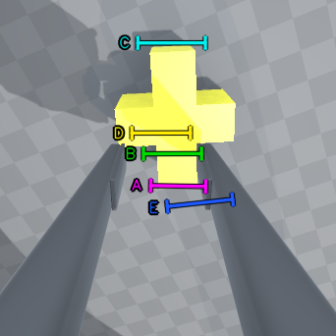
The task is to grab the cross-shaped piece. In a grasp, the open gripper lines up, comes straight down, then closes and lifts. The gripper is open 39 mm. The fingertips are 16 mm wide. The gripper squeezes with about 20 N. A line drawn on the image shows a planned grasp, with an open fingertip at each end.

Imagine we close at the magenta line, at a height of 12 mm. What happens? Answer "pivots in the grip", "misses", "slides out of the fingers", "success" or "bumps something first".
misses
